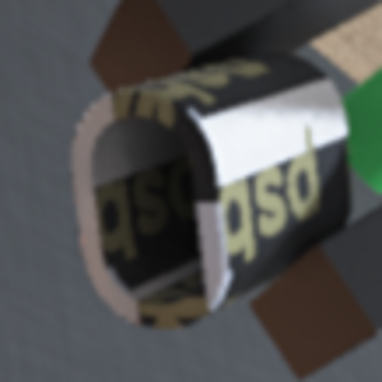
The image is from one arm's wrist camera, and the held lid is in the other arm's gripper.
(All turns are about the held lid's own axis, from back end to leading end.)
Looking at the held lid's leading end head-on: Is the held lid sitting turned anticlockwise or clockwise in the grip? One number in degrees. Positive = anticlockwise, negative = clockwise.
-32
